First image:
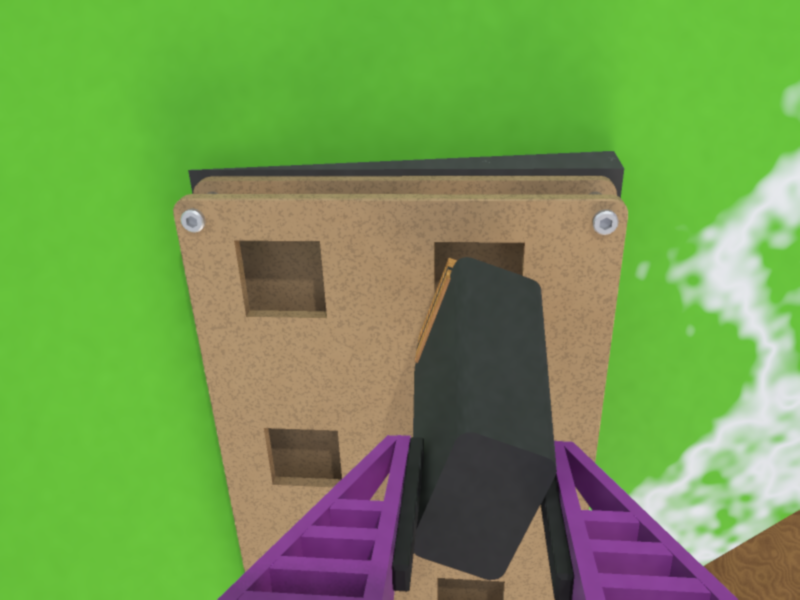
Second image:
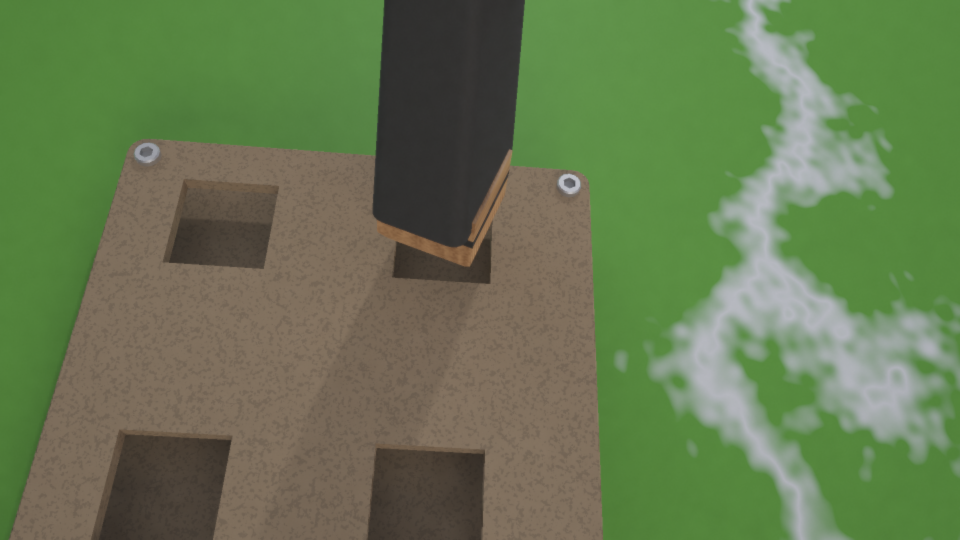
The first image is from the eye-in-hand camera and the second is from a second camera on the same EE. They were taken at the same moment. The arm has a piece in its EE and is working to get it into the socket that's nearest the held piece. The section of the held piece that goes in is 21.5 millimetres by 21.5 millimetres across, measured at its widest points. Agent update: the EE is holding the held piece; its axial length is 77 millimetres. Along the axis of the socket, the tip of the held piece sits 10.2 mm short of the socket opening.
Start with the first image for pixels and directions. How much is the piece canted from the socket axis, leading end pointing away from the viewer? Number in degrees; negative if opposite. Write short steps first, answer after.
If it were straight, the piece would be seen about 28° from end-on
It's seen about 22° from end-on
Its back end leans 28 - 22 = 6° toward the viewer, so its leading end points away from the viewer
So: 6
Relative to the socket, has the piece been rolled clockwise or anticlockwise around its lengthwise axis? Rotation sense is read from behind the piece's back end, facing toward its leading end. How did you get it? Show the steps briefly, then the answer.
Across its leading end, its midline runs from (440, 295) to (509, 319)
Matched to the socket, that would run from (438, 306) to (512, 307)
So it's rolled about 20° clockwise
So: clockwise
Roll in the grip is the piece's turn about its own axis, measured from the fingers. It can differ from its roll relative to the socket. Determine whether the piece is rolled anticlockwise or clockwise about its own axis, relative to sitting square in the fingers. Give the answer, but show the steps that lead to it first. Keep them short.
Across its leading end, its midline runs from (440, 295) to (509, 319)
Square in the fingers, that would run from (438, 306) to (512, 307)
So it's rolled about 20° clockwise
So: clockwise
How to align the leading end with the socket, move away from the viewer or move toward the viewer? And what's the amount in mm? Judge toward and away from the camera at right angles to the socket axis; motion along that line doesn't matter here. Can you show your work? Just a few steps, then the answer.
The first image: leading end at (475, 307), socket at (478, 282)
The second image: leading end at (442, 221), socket at (444, 238)
Let g be the gap along the axis, d the offset away from the first image's camera, and s the offset to the right in the first image
s ≈ -0.8 mm
In the first image it looks 6.0 mm out along the axis: 0.44 g + 0.9 d = 6.0
In the second image it looks 3.6 mm out along the axis: 0.5 g - 0.87 d + 0.04 s = 3.6
Solving: g = 10.2 mm, d = 1.7 mm
So: toward, 1.7 mm
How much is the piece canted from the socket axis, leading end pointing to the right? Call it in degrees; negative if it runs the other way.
0
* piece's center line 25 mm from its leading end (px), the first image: (476, 350)
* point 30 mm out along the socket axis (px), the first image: (479, 343)
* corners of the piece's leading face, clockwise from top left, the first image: (453, 261), (524, 286), (496, 350), (428, 326)
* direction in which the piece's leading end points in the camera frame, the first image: [0.09, -0.36, 0.93]
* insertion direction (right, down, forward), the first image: [0.09, -0.47, 0.88]
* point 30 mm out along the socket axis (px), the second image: (449, 164)
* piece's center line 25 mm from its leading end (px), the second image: (447, 144)
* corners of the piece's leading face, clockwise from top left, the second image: (421, 180), (494, 206), (464, 266), (387, 237)
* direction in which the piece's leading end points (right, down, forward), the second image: [-0.08, 0.55, 0.83]
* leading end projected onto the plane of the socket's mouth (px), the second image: (440, 244)
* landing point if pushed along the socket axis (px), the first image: (475, 288)
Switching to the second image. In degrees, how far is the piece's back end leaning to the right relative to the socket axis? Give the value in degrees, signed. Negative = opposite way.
0
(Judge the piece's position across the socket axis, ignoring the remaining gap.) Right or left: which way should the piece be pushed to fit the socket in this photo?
It should be pushed to the right.
